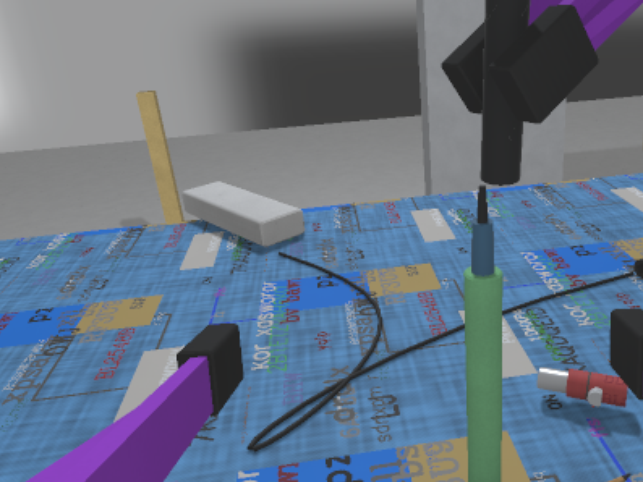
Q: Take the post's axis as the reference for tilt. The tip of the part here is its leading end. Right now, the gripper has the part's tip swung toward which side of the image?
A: Left
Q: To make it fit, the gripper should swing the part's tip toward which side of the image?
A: Right
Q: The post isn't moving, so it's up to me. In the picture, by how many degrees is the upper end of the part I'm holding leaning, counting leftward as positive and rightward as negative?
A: -2°
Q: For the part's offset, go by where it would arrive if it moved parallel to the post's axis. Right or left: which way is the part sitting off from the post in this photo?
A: right
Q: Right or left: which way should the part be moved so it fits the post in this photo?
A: left
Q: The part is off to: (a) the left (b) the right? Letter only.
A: b
